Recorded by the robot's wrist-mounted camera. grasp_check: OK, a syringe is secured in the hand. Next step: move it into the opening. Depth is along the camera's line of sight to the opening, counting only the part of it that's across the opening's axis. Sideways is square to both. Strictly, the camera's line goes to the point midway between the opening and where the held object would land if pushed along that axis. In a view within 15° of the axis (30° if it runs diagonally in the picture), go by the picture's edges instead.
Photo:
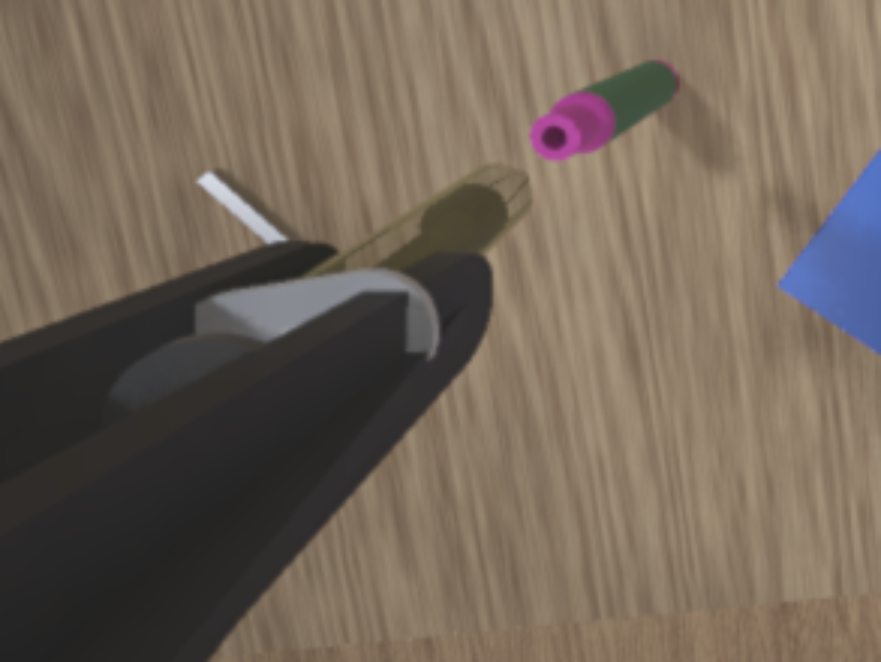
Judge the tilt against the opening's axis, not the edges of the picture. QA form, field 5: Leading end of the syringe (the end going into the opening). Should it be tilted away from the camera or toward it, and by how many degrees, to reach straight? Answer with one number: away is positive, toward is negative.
-10°
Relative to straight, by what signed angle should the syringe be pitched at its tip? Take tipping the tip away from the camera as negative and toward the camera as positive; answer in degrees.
+10°
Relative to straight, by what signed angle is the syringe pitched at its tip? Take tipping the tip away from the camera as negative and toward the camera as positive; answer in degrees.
-10°
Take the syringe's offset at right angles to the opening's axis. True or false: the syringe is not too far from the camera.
True
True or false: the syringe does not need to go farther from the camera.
False
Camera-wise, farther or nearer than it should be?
Nearer
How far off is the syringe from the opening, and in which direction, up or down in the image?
4.2 mm down
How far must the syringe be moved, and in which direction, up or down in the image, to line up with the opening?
4.2 mm up
